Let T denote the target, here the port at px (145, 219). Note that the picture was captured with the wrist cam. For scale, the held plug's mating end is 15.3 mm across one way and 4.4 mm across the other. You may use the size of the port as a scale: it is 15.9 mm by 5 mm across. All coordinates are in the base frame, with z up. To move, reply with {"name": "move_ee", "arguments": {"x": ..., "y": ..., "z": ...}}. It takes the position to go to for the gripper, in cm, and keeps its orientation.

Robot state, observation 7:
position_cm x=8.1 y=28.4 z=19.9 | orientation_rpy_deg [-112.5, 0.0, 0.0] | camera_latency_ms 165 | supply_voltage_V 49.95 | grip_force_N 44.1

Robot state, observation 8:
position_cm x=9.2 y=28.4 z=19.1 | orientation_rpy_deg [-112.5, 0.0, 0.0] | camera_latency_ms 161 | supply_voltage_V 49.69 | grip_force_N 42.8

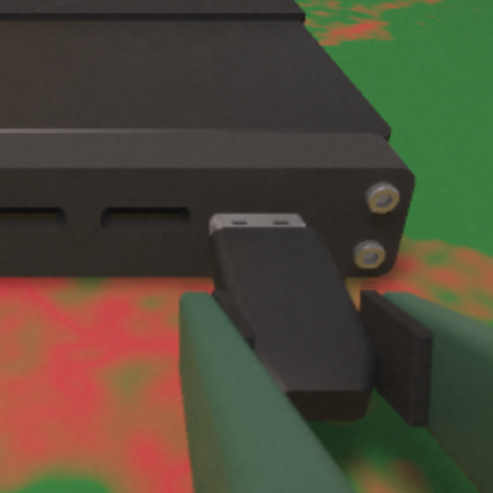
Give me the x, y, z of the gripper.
x=9.2 y=28.4 z=19.1

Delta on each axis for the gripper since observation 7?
x=1.1 y=0.0 z=-0.8

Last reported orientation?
[-112.5, 0.0, 0.0]

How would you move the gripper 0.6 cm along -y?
{"name": "move_ee", "arguments": {"x": 9.2, "y": 27.8, "z": 19.1}}
